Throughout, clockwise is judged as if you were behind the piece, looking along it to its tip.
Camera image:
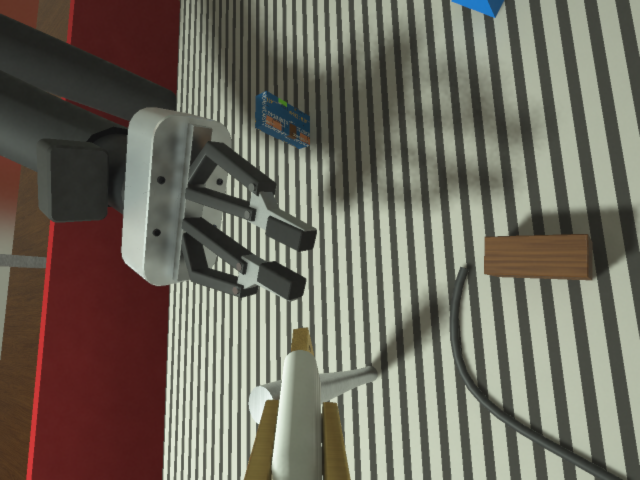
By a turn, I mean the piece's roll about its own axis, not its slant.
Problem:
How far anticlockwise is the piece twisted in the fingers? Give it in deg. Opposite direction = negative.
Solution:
13
